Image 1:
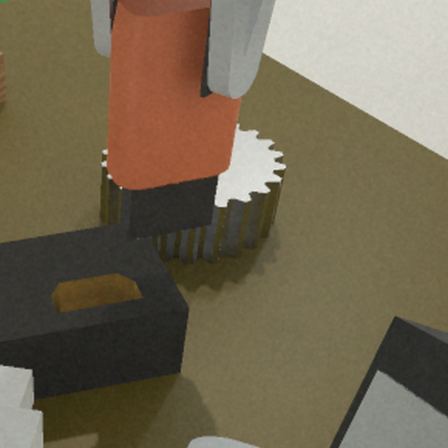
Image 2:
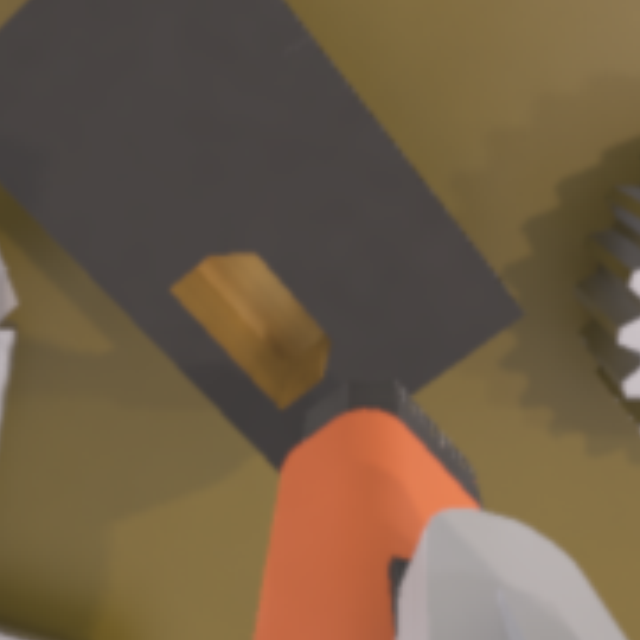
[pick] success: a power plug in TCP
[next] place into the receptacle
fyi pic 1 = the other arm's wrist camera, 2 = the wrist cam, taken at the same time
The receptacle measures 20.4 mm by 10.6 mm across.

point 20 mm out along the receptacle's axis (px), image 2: (245, 399)
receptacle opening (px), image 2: (260, 325)
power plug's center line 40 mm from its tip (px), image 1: (180, 46)
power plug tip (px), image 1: (162, 221)
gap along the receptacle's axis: 12.0 mm
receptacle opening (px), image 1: (94, 291)
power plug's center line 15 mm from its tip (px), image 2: (406, 531)
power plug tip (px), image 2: (398, 447)
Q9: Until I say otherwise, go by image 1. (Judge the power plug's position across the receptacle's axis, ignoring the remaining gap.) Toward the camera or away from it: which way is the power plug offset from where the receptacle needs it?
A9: Away
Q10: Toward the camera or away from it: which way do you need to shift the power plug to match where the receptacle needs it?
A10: Toward
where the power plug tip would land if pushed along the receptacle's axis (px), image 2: (389, 399)
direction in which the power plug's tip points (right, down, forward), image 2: [0.04, -0.36, 0.93]
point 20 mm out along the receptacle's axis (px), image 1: (96, 217)
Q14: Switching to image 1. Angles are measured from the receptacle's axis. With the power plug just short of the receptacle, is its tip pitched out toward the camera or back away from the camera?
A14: Back away from the camera
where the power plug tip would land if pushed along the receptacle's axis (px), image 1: (157, 264)
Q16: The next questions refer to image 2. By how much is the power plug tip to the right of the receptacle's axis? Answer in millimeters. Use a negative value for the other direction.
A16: +15.5
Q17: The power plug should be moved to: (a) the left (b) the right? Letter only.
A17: a
